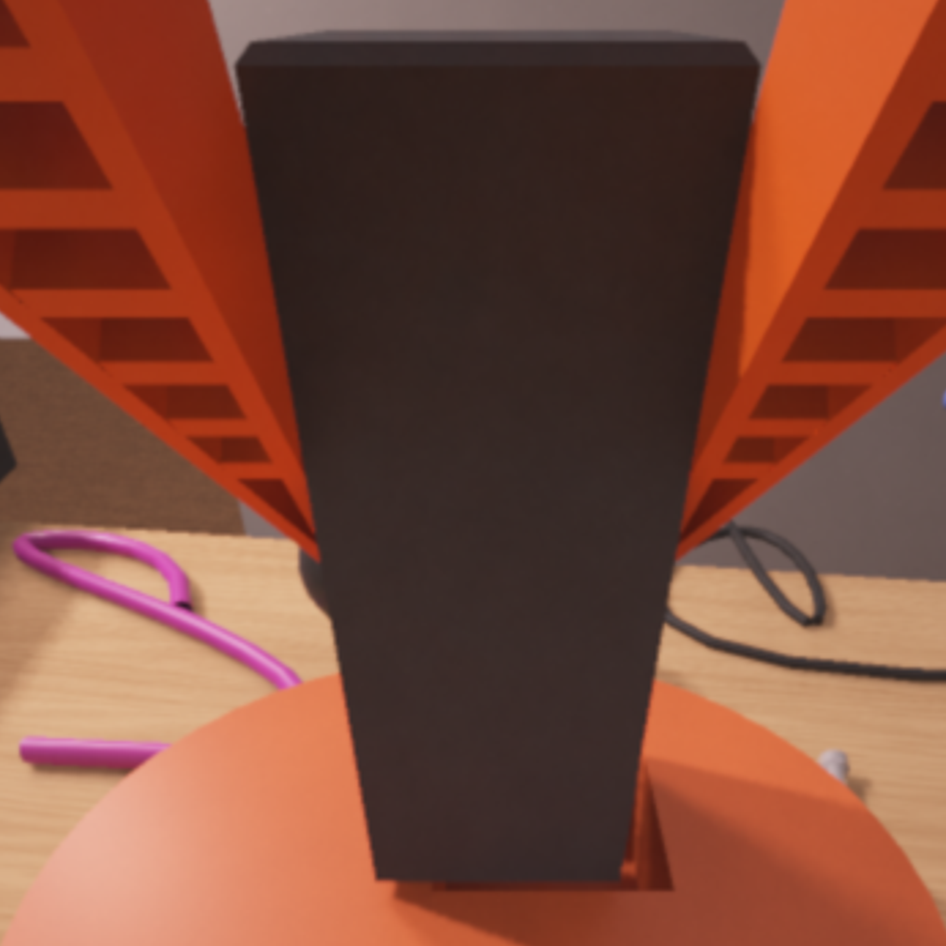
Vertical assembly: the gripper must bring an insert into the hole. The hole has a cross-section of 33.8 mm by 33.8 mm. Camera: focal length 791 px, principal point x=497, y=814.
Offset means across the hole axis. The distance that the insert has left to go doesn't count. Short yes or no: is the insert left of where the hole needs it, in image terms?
Yes
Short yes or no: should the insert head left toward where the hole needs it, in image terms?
No
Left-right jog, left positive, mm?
-7.7 mm
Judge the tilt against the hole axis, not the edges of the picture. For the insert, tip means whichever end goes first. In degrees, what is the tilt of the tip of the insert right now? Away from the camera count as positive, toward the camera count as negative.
+3°
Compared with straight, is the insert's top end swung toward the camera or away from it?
The top end is swung toward the camera.
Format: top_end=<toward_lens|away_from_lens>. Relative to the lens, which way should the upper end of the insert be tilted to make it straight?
top_end=away_from_lens
